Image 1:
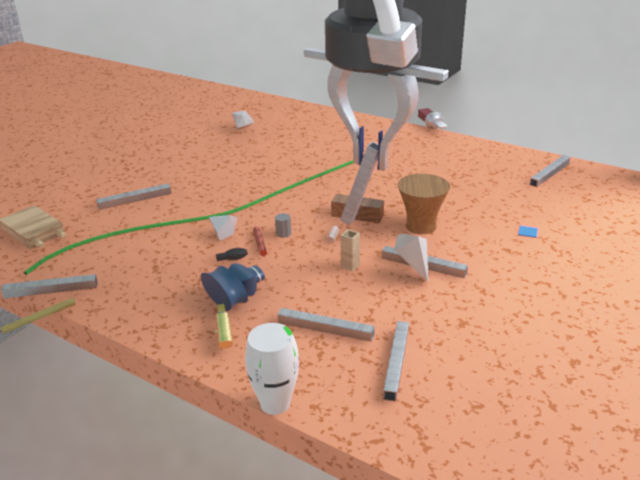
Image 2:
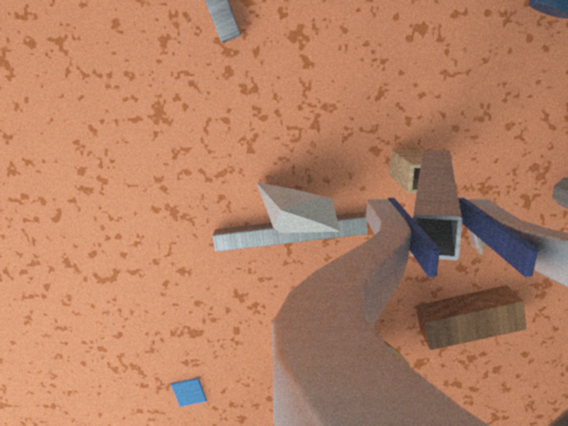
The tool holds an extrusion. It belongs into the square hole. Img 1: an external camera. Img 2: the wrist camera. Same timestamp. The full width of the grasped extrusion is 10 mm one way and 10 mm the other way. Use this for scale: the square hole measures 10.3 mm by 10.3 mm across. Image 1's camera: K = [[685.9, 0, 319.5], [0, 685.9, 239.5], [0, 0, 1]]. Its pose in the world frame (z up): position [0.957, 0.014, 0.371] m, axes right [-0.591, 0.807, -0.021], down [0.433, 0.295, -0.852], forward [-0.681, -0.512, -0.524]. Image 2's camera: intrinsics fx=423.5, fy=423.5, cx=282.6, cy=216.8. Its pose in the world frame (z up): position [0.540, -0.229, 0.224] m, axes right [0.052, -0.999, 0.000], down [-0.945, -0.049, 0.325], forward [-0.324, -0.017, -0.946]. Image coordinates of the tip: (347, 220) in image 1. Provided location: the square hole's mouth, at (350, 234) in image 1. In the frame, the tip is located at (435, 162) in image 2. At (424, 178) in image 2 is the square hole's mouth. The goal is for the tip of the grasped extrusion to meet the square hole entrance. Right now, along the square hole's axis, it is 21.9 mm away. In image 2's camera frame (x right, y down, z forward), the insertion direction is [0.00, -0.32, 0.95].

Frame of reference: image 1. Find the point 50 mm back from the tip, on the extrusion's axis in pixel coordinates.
(363, 177)
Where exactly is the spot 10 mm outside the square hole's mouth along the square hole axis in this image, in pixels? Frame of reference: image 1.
(350, 224)
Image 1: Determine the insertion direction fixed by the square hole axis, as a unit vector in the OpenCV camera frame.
[0.02, 0.85, 0.52]
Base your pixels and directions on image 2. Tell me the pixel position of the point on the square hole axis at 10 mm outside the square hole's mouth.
(431, 184)
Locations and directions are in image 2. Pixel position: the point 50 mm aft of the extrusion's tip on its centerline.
(435, 196)
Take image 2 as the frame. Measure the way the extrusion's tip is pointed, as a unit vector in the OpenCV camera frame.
[0.32, -0.31, 0.89]
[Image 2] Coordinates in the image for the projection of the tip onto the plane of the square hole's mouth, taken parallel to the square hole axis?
(418, 152)
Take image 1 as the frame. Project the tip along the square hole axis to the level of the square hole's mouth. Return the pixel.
(347, 240)
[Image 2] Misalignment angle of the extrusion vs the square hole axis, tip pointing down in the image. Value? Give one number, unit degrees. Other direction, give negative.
0
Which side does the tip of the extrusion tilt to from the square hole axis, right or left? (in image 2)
Right
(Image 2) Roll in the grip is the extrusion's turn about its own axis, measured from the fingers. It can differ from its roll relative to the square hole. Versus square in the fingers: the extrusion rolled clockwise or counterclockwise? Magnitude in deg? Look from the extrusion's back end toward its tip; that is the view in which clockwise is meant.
Counterclockwise, 3°
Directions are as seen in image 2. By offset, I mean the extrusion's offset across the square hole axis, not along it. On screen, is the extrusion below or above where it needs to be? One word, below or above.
above
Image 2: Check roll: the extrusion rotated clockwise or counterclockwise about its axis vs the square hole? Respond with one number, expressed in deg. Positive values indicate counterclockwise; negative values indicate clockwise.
3
